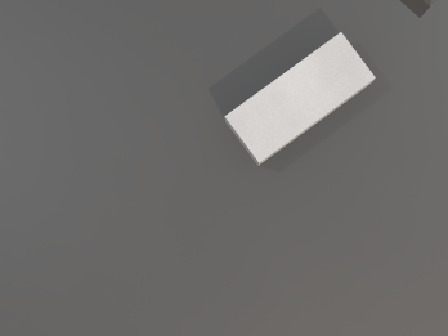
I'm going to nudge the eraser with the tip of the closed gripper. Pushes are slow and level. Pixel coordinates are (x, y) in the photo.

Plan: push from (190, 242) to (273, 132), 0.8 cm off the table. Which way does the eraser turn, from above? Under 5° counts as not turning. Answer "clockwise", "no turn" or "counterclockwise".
no turn
